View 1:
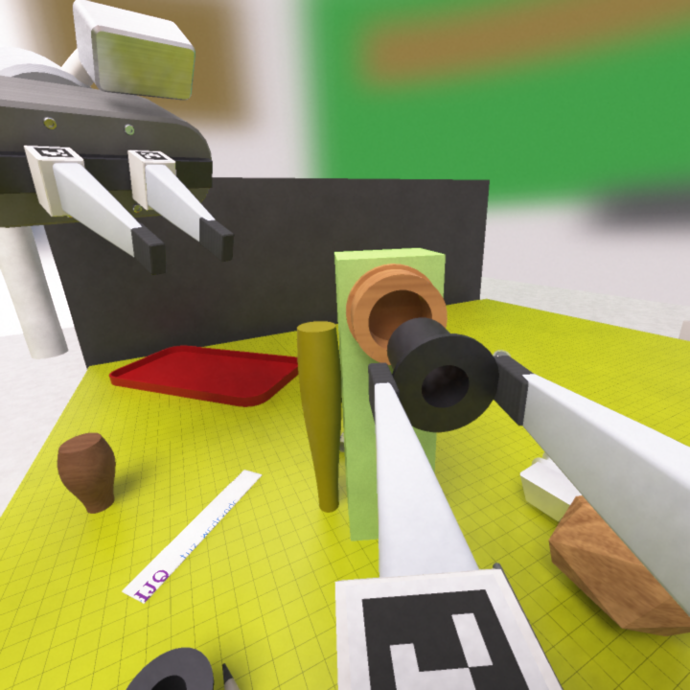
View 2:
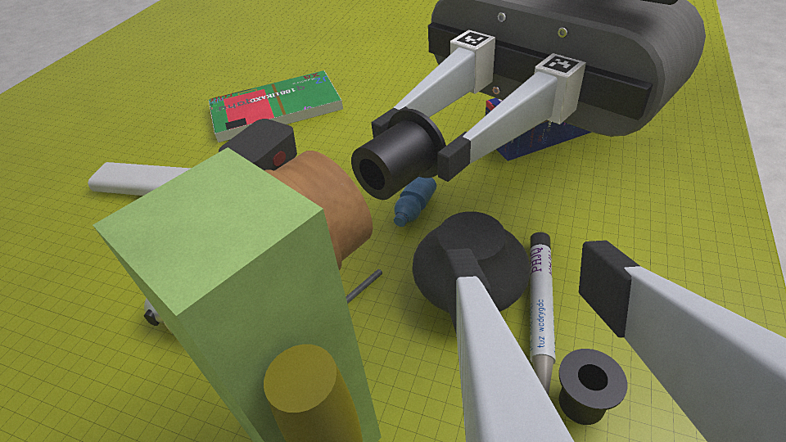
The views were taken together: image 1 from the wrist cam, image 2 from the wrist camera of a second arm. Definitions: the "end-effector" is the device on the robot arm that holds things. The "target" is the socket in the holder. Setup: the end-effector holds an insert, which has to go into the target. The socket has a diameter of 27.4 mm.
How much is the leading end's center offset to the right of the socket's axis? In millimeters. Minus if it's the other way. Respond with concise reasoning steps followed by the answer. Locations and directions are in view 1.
Leading end at (418, 348), socket at (400, 321)
Gap along the axis ≈ 21.9 mm
Pushed straight in, it lands at (405, 331)
Its miss has a component of 5.9 px to the right
Scale that way ≈ 2.33 px/mm
Offset = 5.9 / 2.33 = 2.5 mm
=> 2.5

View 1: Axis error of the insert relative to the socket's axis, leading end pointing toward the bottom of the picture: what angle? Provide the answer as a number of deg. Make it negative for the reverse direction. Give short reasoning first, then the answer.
Leading end at (418, 348)
20 mm back along its center line: (435, 373)
If it were straight, that would be at (434, 369)
The difference has a component of 3.6 px toward the bottom of the picture
At about 2.93 px/mm, that's 3.6 / 2.93 = 1.2 mm
Its back end leans asin(1.2 / 20) = 3° that way, so its leading end points toward the top of the picture
=> -3

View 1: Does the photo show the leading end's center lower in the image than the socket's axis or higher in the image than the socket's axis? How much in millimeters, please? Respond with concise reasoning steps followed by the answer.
Leading end at (418, 348), socket at (400, 321)
Gap along the axis ≈ 21.9 mm
Pushed straight in, it lands at (405, 331)
Its miss has a component of 9.3 px toward the bottom of the picture
Scale that way ≈ 2.26 px/mm
Offset = 9.3 / 2.26 = 4.1 mm
=> 4.1 mm lower

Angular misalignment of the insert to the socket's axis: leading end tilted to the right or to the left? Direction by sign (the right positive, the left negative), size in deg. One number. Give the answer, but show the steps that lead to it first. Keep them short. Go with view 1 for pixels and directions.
Leading end at (418, 348)
20 mm back along its center line: (435, 373)
If it were straight, that would be at (434, 369)
The difference has a component of 1.2 px to the right
At about 3.13 px/mm, that's 1.2 / 3.13 = 0.4 mm
Its back end leans asin(0.4 / 20) = 1° that way, so its leading end points to the left
=> -1
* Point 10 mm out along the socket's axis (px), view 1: (405, 328)
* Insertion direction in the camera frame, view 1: [-0.05, -0.32, 0.95]
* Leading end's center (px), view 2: (371, 174)
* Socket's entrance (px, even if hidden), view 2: (334, 198)
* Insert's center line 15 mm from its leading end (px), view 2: (396, 157)
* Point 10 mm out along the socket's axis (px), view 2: (353, 184)
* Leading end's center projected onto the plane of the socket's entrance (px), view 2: (331, 203)
